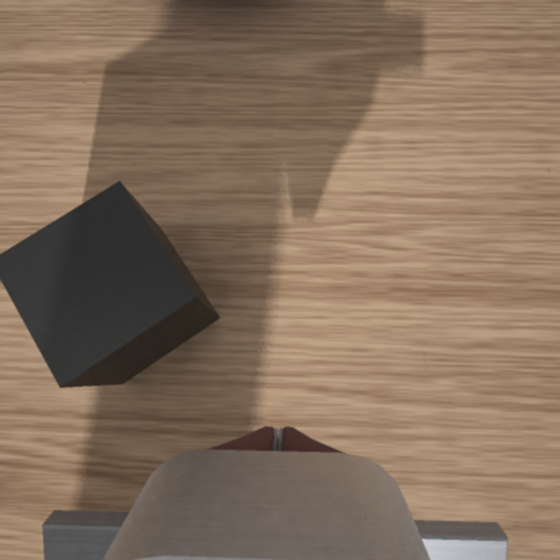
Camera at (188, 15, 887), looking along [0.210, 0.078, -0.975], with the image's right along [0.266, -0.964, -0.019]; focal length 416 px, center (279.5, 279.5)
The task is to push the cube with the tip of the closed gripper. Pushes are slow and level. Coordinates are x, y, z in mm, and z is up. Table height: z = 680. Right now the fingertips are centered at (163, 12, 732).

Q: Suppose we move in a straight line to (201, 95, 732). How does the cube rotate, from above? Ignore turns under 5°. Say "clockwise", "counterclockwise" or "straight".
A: straight

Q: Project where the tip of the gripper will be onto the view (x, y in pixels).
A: (96, 284)

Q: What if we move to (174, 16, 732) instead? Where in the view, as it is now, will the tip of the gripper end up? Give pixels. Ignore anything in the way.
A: (276, 415)

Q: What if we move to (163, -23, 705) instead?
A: (364, 462)

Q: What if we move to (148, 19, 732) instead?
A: (247, 489)

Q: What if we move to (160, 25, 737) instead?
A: (238, 448)

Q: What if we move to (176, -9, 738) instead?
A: (348, 430)
